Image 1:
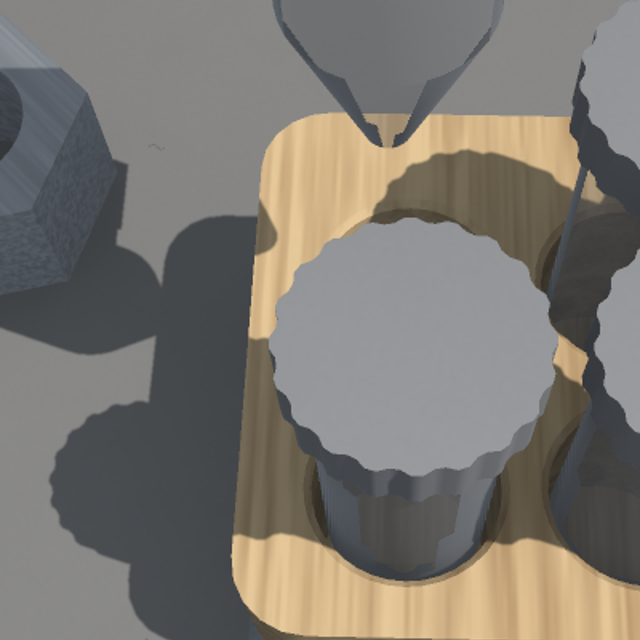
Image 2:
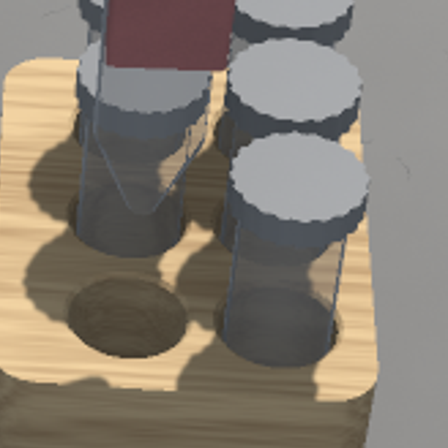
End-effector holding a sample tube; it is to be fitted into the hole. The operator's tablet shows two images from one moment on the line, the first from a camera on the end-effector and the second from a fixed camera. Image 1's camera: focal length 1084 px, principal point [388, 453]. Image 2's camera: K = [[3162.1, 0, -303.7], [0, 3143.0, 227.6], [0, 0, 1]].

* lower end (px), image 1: [388, 127]
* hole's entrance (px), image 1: [410, 279]
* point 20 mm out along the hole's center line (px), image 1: [413, 183]
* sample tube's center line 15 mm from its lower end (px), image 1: [388, 17]
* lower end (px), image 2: [141, 206]
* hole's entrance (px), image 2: [128, 314]
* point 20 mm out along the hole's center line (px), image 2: [136, 235]
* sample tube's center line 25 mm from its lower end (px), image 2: [152, 99]
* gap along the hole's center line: 29.6 mm
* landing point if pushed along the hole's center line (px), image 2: [129, 324]
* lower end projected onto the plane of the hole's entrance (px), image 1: [388, 280]

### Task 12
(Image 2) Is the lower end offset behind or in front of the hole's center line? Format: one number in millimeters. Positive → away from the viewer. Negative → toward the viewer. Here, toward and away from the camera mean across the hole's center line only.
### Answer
-2.7

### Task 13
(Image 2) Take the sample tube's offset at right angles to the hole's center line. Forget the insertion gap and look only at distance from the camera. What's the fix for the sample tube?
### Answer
Move it away from the camera.

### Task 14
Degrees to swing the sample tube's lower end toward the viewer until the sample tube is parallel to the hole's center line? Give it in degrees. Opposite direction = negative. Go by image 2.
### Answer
0
